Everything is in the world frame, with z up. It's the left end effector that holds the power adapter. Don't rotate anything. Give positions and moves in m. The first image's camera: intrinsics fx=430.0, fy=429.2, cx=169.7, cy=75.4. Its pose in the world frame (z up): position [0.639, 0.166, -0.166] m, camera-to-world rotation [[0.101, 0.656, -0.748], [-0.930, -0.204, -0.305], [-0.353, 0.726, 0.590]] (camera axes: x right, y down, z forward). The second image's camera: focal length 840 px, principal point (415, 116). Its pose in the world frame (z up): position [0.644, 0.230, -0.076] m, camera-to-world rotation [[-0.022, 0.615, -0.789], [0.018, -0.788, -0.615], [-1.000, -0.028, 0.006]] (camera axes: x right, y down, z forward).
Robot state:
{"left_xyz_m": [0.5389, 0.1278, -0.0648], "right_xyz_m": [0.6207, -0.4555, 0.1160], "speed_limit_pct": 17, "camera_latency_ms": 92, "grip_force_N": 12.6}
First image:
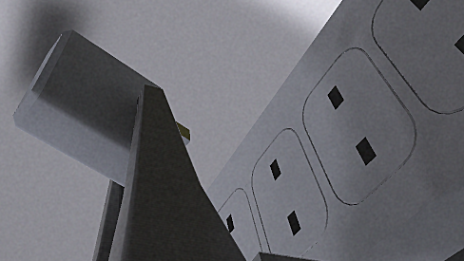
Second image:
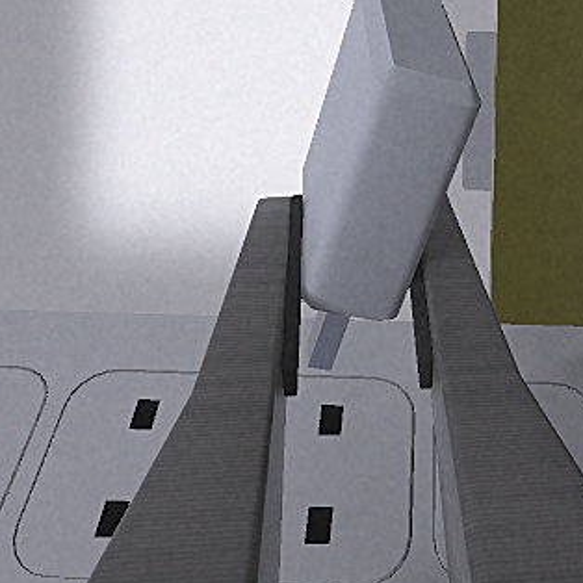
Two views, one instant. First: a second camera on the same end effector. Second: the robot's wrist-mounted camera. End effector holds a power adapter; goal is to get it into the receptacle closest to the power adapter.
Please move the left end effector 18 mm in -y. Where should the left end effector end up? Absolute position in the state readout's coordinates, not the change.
[0.5389, 0.1098, -0.0648]
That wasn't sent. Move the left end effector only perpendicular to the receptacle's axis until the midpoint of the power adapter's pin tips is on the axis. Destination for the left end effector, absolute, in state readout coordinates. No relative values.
[0.5488, 0.1278, -0.0655]
